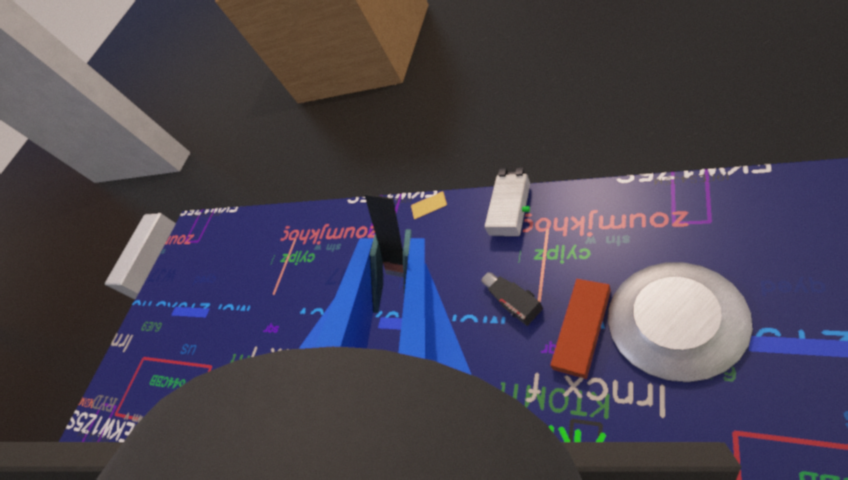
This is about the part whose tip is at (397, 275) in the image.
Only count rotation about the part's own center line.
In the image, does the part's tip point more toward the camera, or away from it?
Away
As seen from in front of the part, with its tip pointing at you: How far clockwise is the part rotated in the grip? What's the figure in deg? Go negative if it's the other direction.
-12.5
